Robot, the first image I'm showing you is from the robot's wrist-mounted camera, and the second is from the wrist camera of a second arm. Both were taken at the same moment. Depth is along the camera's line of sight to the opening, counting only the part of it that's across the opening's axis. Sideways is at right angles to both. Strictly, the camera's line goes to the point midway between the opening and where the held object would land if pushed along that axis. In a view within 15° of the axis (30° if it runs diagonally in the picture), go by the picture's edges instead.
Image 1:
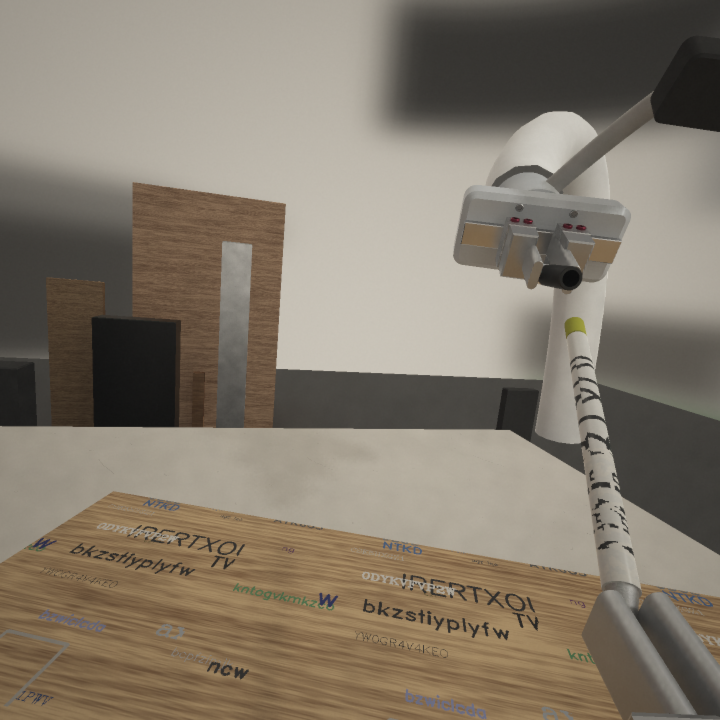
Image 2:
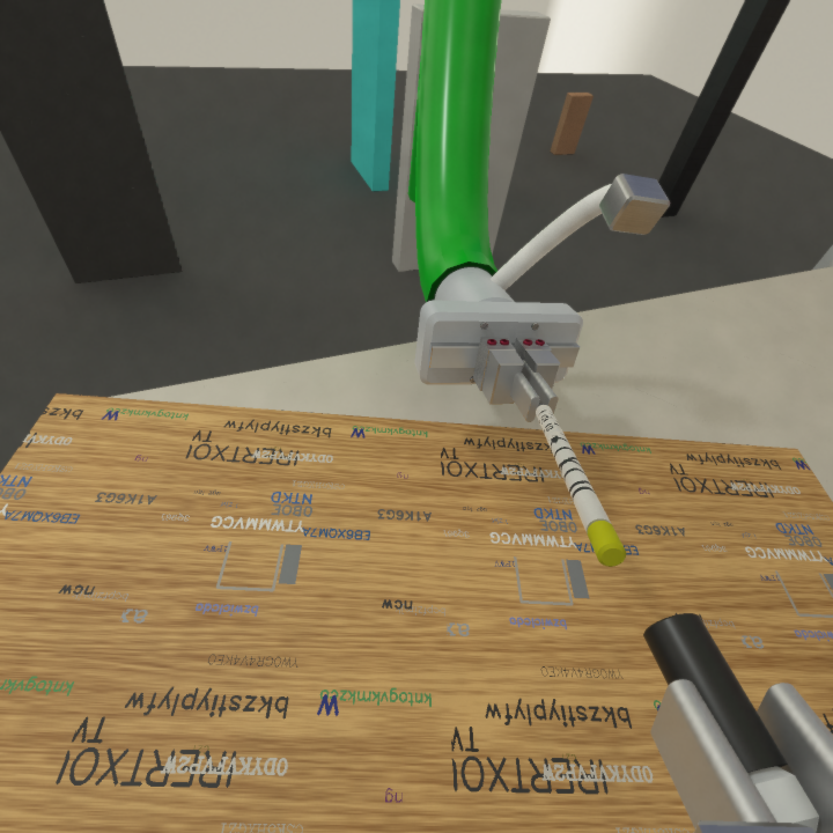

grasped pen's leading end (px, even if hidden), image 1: (574,323)
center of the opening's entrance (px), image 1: (570,278)
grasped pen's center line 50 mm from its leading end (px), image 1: (585,391)
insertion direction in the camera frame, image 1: [0.00, -0.27, 0.96]
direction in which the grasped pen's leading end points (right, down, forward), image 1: [0.31, -0.57, 0.76]
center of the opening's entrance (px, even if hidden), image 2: (670,625)
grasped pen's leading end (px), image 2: (612,557)
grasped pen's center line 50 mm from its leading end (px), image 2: (574,477)
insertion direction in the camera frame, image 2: [0.17, 0.69, -0.70]
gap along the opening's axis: 27 mm
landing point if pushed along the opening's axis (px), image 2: (662,654)
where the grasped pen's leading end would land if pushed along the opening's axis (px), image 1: (547,314)
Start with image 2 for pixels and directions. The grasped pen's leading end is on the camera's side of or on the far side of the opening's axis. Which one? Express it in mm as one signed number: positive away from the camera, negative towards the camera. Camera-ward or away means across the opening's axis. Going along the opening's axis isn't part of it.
20
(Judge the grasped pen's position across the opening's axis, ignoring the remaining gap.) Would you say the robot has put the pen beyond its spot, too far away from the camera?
Yes
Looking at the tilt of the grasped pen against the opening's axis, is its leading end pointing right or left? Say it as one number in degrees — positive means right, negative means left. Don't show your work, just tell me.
-0.7
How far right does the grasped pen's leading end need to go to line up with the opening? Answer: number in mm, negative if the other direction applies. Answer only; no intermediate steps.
5
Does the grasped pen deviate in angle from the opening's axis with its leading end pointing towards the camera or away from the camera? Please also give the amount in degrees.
towards, 28.1°
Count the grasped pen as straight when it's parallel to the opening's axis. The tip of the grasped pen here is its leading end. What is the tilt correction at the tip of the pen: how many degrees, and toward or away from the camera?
28.1° away from the camera
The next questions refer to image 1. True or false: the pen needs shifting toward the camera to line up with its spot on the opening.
False
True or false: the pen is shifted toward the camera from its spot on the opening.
True
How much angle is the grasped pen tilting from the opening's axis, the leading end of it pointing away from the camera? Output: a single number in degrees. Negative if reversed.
14.3
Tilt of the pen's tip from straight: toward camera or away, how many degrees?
Away, 14.3°
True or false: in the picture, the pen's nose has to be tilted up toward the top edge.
False
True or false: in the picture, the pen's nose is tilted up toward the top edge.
True
